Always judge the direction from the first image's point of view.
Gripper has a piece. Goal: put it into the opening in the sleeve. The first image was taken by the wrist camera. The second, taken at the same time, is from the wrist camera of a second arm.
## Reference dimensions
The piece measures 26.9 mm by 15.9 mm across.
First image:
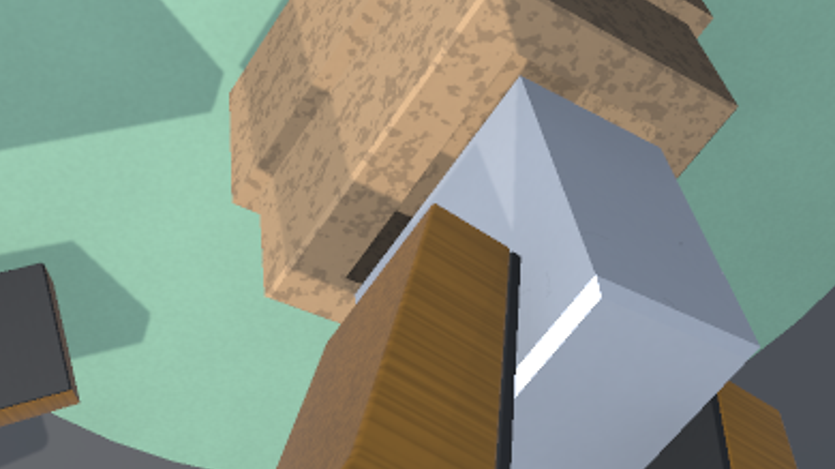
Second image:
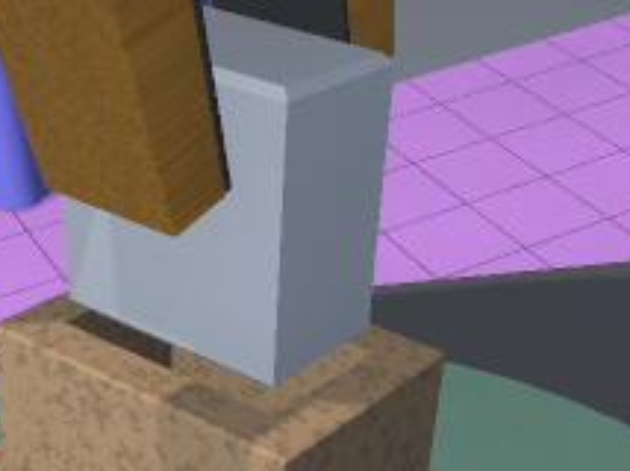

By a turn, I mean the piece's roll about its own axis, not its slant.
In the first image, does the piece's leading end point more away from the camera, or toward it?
Away
